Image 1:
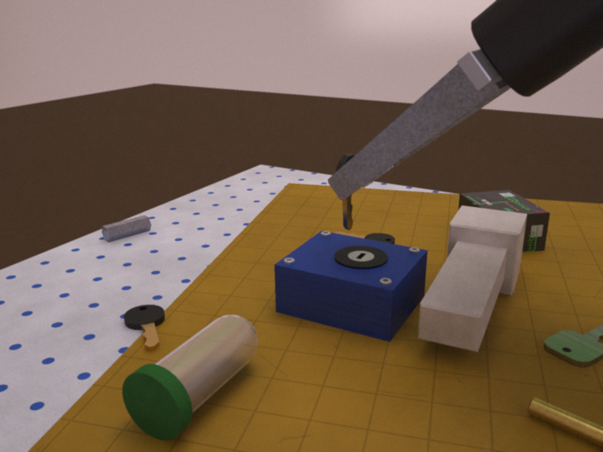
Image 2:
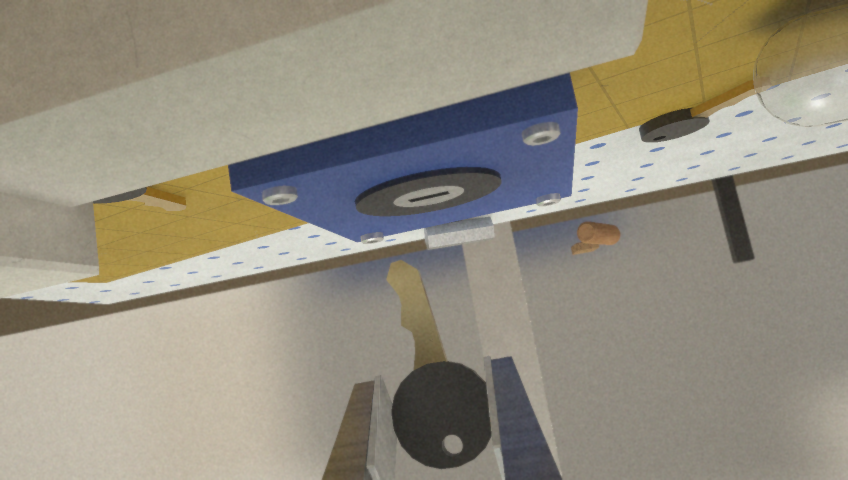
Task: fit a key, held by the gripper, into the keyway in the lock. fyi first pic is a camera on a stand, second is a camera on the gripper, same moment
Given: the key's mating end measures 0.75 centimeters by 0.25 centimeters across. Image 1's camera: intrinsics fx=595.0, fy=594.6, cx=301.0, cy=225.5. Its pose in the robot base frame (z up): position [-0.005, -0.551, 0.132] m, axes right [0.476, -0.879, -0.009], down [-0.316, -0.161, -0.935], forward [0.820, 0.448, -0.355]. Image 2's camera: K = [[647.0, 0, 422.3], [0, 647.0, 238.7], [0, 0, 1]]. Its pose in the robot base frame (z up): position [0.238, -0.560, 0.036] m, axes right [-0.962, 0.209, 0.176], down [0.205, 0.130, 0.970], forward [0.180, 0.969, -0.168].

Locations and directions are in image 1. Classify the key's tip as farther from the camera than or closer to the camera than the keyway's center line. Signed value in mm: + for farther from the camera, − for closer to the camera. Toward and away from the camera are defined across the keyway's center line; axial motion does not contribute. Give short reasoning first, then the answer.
Image 1: tip at [348, 228], keyway at [361, 256]
Image 2: tip at [397, 262], keyway at [428, 196]
Let g be the gap along the axis, d the offset away from image 1's camera, and s the offset to the right in image 1
s ≈ -6.8 mm
In image 1 it looks 14.3 mm out along the axis: 0.92 g + 0.4 d = 14.3
In image 2 it looks -8.9 mm across the axis (right is positive): -0.84 d - 0.54 s = -8.9
Solving: g = 9.0 mm, d = 15.0 mm
=> 15.0
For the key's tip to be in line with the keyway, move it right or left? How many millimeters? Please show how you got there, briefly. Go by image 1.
Tip at [348, 228], keyway at [361, 256]
Gap along the axis ≈ 9.2 mm
Pushed straight in, it lands at [348, 244]
Its miss has a component of 12.9 px left
Scale that way ≈ 1.9 px/mm
Offset = 12.9 / 1.9 = 6.8 mm
=> 6.8 mm right
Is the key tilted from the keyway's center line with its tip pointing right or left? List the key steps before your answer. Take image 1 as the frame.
Tip at [348, 228]
30 mm back along its center line: [347, 177]
If it were straight, that would be at [349, 174]
The difference has a component of 2.2 px left
At about 1.95 px/mm, that's 2.2 / 1.95 = 1.1 mm
Its rear end leans asin(1.1 / 30) = 2° that way, so its tip points right
=> Right
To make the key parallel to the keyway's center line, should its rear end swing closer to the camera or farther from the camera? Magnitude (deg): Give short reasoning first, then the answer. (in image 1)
If it were straight, the key would be seen about 69° from end-on
It's seen about 62° from end-on
Its rear end leans 69 - 62 = 7° closer to the camera, so its tip points farther from the camera
=> 7° farther
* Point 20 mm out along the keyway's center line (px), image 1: [362, 219]
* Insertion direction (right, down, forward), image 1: [0.01, 0.93, 0.35]
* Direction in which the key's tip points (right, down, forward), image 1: [0.06, 0.88, 0.47]
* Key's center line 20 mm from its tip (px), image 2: [426, 356]
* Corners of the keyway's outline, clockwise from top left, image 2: [407, 199], [447, 190], [450, 193], [410, 202]
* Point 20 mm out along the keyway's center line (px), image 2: [448, 301]
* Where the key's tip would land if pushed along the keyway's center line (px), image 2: [389, 219]
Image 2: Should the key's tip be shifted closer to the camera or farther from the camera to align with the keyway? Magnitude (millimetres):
14.0 mm closer
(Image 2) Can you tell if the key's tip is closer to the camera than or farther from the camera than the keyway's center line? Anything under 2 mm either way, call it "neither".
Farther
